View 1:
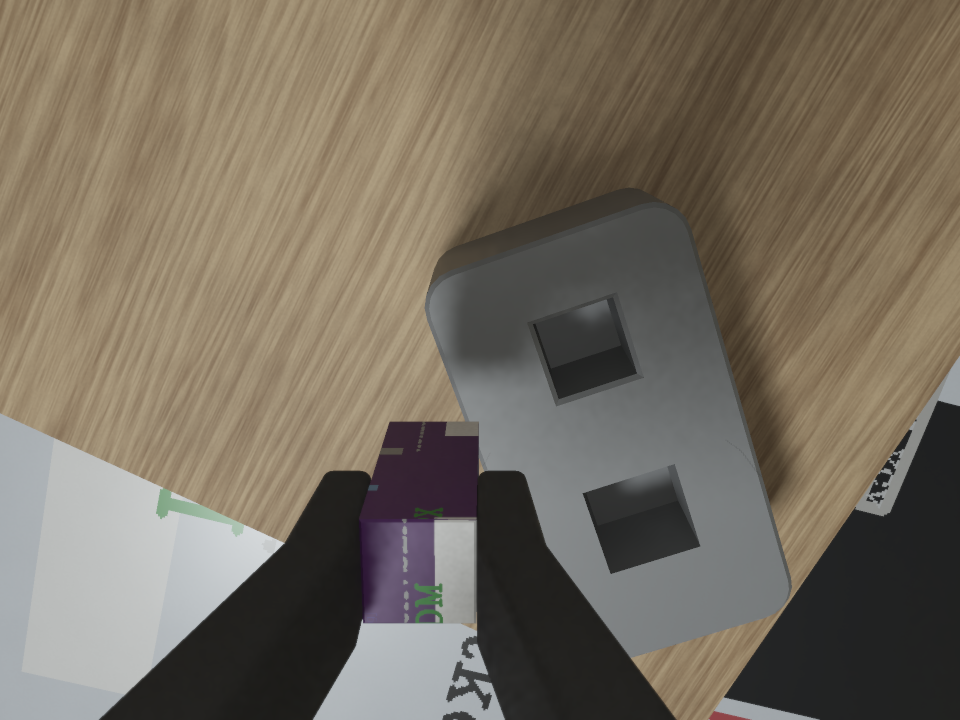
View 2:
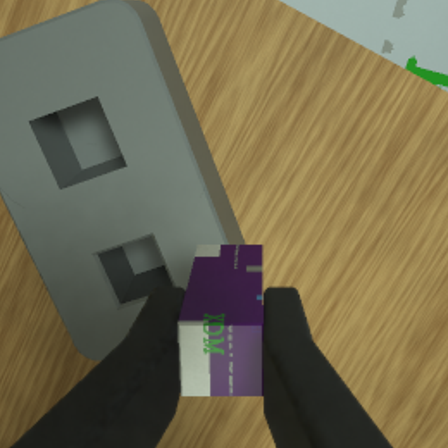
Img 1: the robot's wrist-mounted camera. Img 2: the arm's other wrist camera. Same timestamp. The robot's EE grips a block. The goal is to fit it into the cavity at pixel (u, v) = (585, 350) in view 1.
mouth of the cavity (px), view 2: (135, 272)
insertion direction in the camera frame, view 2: [0.00, -0.30, 0.96]
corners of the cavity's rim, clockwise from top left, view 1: (533, 325), (613, 298), (637, 374), (559, 400)
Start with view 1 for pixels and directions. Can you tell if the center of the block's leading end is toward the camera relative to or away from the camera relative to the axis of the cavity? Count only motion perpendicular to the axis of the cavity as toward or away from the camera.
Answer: away
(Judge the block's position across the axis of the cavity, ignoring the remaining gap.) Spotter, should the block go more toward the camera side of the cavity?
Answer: Yes
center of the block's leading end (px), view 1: (434, 462)
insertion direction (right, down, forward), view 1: [0.00, -0.28, 0.96]
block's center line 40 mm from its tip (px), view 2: (223, 343)
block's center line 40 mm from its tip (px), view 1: (421, 550)
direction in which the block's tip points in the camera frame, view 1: [0.01, -0.26, 0.96]
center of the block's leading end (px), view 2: (230, 274)
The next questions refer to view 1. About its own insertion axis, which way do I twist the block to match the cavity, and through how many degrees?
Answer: Counterclockwise, through 19 degrees.
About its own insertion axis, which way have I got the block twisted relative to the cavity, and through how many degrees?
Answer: Clockwise, through 19 degrees.
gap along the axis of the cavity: 36.4 mm
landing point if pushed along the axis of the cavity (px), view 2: (235, 232)
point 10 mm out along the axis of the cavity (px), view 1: (590, 361)
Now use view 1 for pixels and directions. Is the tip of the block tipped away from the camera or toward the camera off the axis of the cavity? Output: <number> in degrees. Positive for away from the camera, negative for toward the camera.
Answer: 1
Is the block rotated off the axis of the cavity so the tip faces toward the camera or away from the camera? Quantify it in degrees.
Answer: away, 1°
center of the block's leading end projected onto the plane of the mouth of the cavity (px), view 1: (442, 406)
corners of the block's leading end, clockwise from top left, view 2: (197, 244), (262, 244), (262, 302), (199, 303)
